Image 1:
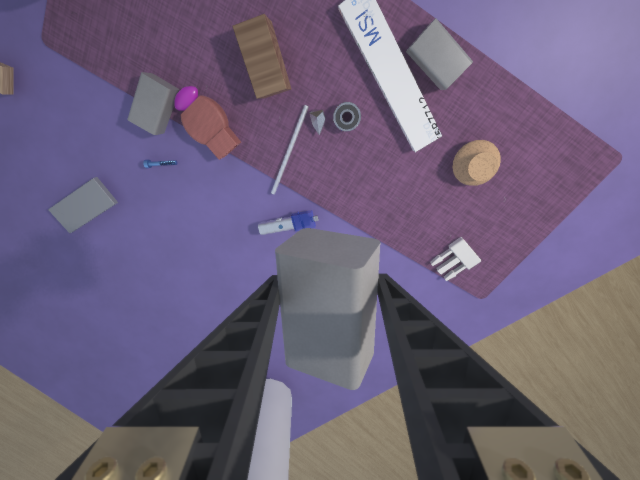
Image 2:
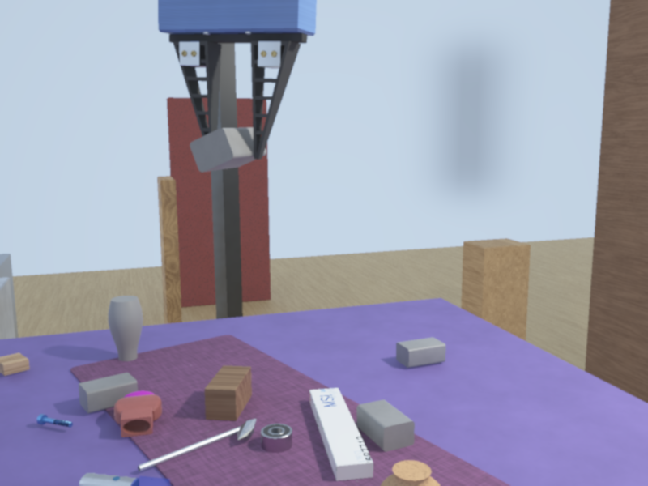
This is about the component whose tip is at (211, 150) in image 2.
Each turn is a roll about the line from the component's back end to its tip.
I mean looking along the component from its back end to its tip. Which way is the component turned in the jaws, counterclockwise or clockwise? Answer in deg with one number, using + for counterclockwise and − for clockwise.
-24.5
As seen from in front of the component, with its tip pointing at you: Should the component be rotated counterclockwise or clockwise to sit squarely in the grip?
clockwise
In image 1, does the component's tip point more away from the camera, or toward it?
away
